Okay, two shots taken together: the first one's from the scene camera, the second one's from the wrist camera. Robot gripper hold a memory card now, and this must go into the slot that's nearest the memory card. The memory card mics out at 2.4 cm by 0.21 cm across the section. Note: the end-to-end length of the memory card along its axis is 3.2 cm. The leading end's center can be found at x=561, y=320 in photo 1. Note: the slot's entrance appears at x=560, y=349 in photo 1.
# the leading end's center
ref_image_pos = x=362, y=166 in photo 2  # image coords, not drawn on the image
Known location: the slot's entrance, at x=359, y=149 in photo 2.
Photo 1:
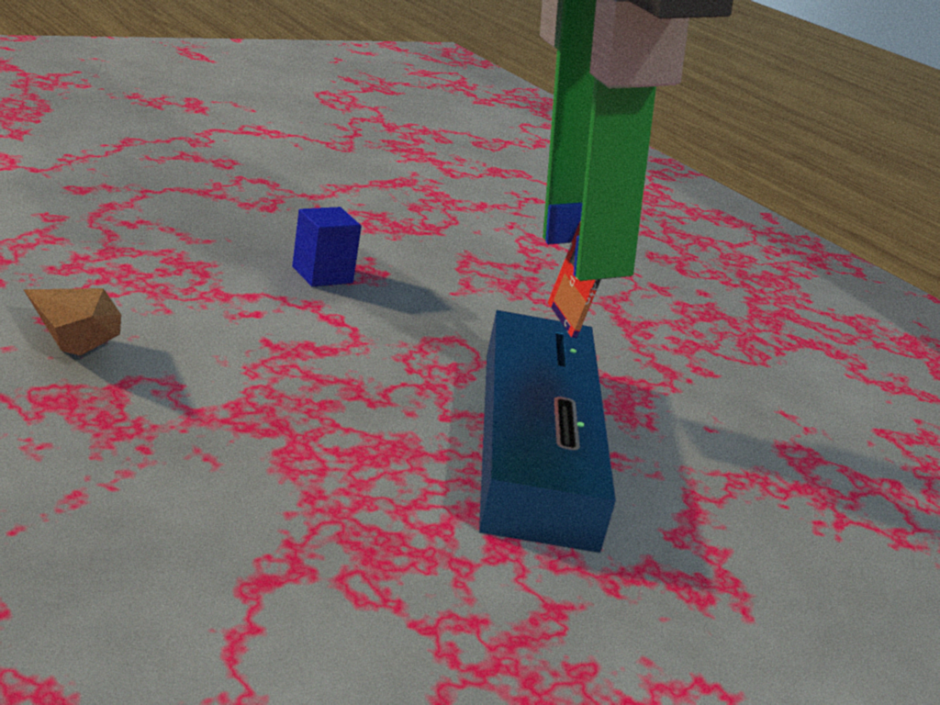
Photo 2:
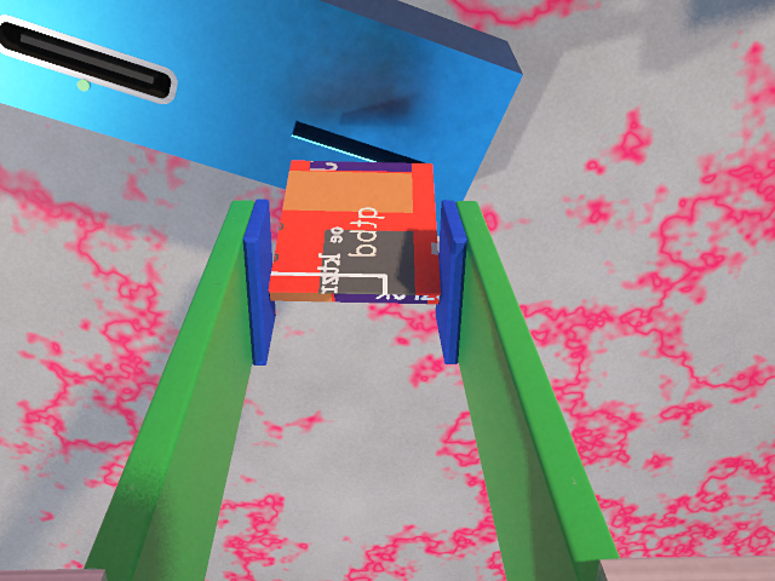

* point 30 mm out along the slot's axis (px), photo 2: x=356, y=234
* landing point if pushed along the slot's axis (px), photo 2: x=362, y=139
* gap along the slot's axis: 10.9 mm
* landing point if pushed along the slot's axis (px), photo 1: x=554, y=348
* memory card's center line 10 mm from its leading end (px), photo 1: x=572, y=294
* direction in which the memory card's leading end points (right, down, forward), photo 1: [-0.32, 0.85, 0.43]
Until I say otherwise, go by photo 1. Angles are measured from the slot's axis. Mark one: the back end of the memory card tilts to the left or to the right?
right
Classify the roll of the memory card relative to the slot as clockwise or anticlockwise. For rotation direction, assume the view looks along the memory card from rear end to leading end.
anticlockwise
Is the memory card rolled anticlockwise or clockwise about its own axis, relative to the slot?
anticlockwise
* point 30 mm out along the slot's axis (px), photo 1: x=579, y=270
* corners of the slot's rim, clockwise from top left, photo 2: x=296, y=121, x=424, y=163, x=418, y=176, x=292, y=135
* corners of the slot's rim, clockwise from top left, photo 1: x=555, y=332, x=563, y=333, x=566, y=366, x=557, y=365
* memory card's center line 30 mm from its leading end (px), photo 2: x=355, y=288
